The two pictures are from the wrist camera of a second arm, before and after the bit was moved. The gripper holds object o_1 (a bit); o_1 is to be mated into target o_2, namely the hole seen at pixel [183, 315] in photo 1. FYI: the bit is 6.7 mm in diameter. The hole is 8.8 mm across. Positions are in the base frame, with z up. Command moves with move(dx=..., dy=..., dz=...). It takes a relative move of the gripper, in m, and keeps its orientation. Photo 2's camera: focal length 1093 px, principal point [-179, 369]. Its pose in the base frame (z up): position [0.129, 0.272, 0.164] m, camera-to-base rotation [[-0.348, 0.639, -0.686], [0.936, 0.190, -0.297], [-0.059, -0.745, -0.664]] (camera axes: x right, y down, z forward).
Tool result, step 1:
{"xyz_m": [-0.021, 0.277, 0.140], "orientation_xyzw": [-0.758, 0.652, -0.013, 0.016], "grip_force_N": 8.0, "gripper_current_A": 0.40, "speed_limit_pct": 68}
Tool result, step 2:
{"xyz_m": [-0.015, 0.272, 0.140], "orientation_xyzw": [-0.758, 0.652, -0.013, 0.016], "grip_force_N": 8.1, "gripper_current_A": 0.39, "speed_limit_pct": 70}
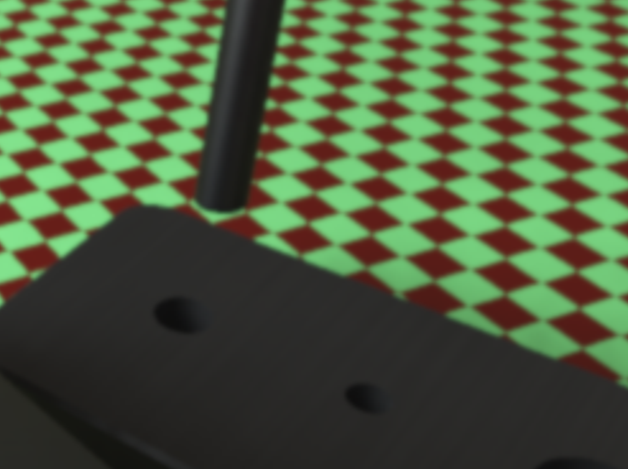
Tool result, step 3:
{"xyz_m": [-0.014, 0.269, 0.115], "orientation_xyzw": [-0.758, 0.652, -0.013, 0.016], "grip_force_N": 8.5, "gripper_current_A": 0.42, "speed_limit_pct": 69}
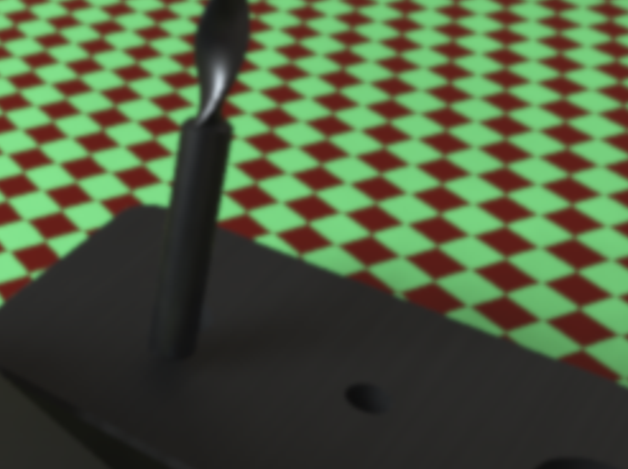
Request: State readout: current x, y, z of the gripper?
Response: [-0.014, 0.269, 0.115]

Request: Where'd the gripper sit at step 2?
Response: [-0.015, 0.272, 0.140]
